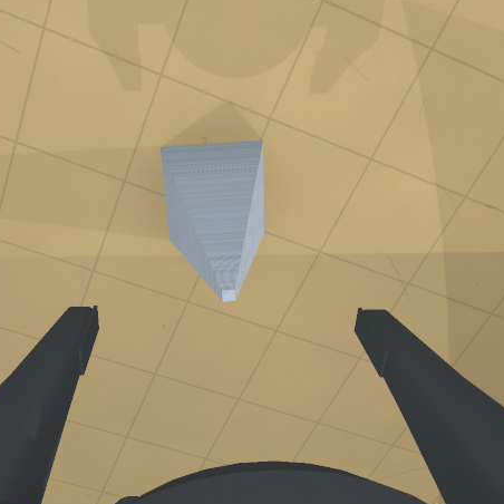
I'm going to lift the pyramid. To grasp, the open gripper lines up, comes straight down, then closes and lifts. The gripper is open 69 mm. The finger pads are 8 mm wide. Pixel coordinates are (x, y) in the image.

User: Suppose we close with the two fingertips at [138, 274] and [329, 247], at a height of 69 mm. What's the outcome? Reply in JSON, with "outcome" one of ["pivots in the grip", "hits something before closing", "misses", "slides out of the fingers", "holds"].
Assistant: {"outcome": "holds"}
